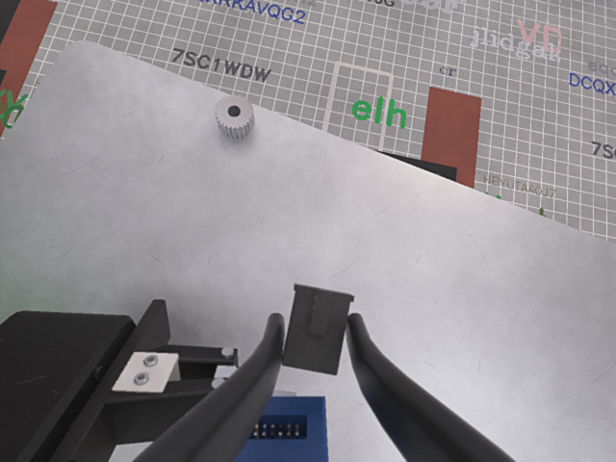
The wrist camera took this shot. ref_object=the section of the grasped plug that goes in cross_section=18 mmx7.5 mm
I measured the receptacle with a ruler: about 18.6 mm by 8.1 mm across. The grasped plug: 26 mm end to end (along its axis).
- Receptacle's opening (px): (276,426)

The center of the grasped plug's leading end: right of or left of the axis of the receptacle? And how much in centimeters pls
Right, 1.05 cm

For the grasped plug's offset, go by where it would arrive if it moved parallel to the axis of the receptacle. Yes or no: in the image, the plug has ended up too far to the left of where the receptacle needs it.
No

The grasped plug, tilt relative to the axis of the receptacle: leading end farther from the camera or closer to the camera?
Closer

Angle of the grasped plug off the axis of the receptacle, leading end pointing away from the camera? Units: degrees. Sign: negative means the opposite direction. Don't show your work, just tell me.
-31

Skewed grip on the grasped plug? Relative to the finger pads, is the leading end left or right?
Left
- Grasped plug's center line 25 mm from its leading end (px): (323,290)

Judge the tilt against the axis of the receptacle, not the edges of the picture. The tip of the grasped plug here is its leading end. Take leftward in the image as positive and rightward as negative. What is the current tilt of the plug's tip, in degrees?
13°

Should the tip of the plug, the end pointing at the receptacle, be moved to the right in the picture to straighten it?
Yes

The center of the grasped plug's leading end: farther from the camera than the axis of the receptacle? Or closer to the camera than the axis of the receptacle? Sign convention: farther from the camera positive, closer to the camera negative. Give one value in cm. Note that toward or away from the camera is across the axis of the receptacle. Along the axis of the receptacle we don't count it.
1.28

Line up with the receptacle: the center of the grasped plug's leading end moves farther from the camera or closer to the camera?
Closer
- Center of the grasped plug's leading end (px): (308,367)
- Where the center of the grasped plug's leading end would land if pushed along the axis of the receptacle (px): (308,389)

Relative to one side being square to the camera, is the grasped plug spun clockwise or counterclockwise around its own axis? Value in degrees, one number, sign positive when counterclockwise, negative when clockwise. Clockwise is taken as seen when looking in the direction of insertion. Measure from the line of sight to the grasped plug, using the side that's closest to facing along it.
6
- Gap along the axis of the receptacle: 1.01 cm
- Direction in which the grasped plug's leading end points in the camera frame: [-0.19, 0.98, -0.09]
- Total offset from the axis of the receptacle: 1.65 cm
